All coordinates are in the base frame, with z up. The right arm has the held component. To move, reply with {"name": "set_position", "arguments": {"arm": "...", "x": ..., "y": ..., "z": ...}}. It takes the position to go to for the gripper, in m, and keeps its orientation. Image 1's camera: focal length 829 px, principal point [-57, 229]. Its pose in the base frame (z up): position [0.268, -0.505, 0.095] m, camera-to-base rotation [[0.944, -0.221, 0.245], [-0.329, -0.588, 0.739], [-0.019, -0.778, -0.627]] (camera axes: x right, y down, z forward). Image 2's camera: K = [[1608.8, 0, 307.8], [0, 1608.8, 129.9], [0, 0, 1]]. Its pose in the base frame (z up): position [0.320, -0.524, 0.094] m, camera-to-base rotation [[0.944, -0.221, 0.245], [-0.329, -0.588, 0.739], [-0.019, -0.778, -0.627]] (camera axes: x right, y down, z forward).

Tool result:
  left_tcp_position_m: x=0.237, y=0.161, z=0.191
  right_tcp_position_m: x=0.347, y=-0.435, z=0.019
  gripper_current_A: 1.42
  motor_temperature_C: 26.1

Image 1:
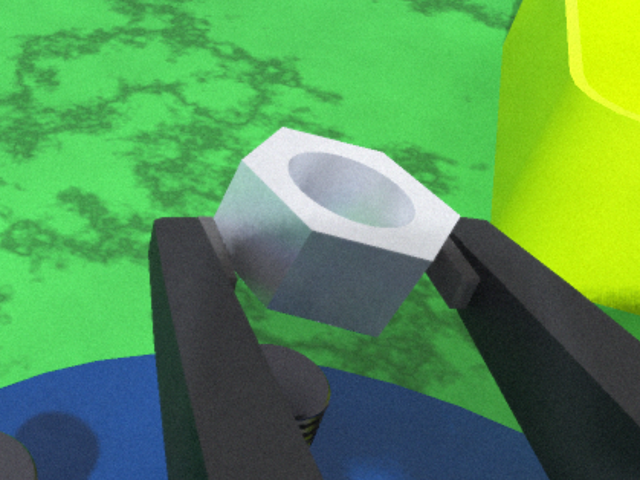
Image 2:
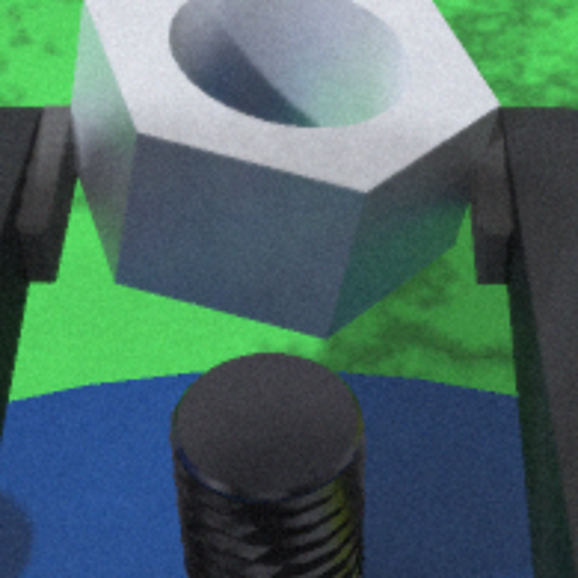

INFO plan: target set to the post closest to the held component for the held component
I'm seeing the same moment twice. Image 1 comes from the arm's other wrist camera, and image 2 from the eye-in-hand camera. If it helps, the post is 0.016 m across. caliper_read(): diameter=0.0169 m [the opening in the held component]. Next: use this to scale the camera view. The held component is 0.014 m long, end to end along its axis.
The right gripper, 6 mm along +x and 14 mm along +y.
{"name": "set_position", "arguments": {"arm": "right", "x": 0.353, "y": -0.421, "z": 0.019}}
